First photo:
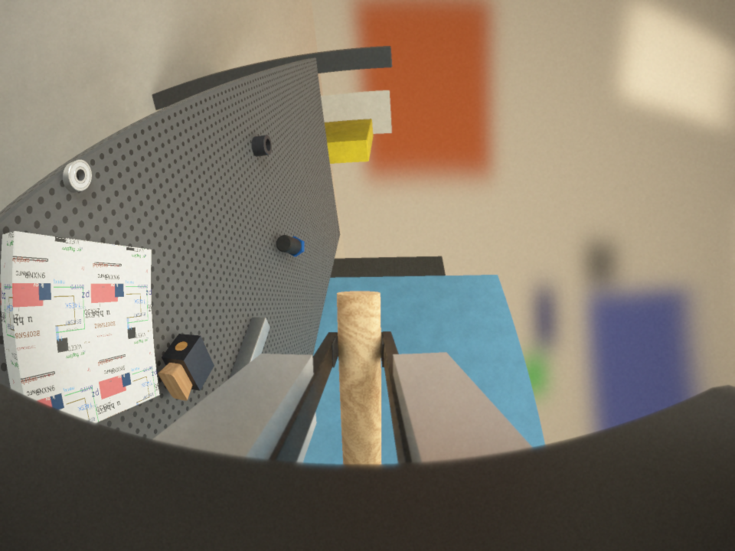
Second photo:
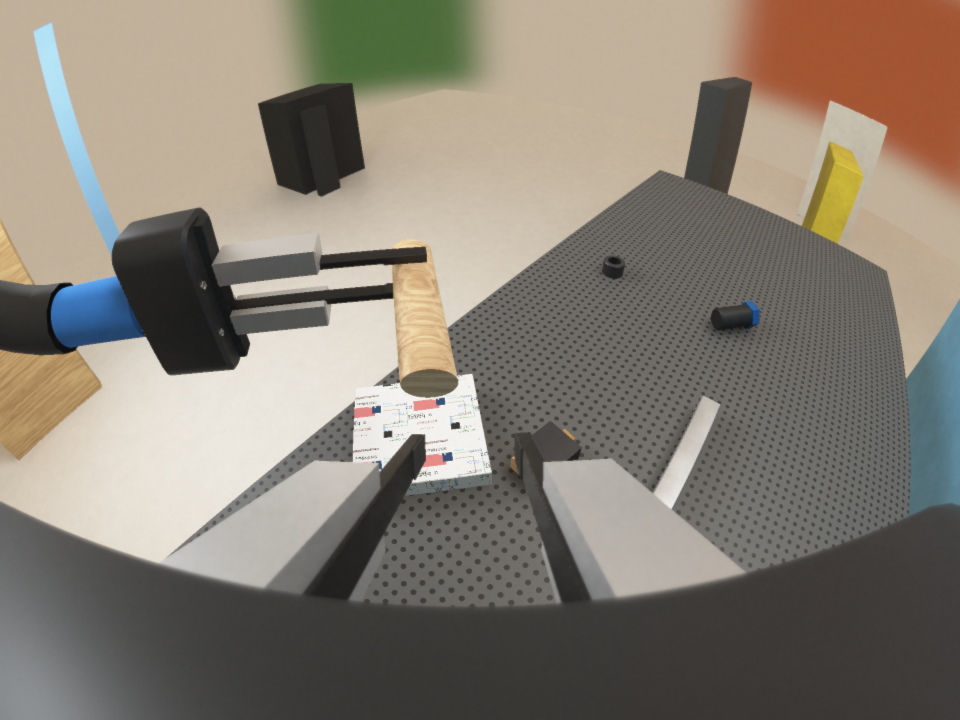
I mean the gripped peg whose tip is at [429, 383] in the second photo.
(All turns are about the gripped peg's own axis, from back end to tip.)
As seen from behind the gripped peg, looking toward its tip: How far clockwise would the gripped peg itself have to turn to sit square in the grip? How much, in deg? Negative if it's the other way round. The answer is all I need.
+10

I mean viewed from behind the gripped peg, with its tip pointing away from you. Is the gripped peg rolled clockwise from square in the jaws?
no

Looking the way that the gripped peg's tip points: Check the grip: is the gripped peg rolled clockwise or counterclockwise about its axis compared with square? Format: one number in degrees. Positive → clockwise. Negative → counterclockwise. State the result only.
-10

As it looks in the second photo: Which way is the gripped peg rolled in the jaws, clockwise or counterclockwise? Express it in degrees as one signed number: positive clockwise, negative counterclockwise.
+10
